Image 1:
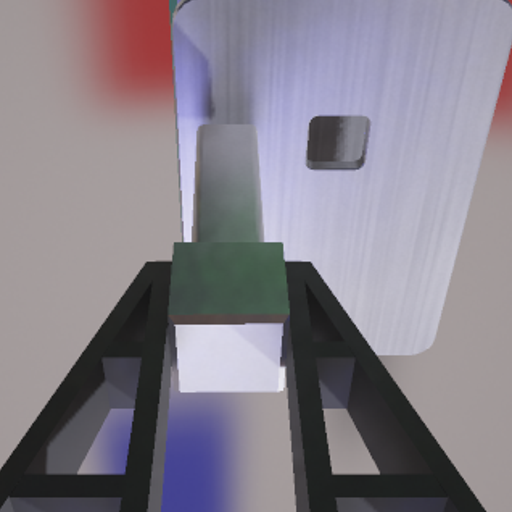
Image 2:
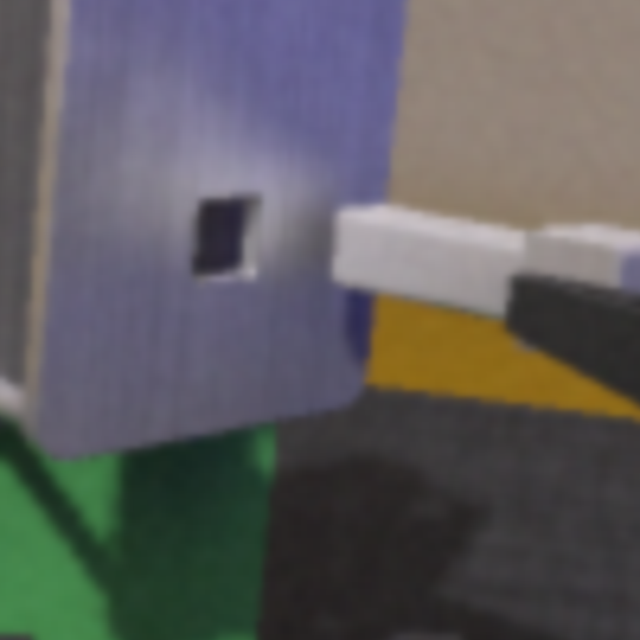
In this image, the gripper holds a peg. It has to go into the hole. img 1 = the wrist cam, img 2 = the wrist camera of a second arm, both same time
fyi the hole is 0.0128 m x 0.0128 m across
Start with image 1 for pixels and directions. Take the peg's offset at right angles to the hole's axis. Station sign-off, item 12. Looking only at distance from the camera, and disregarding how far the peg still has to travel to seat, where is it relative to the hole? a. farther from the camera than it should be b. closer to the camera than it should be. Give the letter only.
b

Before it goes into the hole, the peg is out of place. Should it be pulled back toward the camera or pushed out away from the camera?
Pushed out

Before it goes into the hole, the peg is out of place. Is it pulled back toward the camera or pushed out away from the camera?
Pulled back

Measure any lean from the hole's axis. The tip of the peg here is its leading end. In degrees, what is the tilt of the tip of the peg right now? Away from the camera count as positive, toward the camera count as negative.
-2.9°

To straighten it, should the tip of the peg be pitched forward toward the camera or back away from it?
The tip should be pitched back away from the camera.

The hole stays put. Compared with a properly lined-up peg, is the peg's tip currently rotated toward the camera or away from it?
The tip is rotated 2.9° toward the camera.

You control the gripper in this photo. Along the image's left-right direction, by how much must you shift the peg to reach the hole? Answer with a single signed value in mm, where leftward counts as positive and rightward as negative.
-23.5 mm

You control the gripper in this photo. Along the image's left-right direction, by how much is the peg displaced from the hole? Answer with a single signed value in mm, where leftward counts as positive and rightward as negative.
+23.5 mm
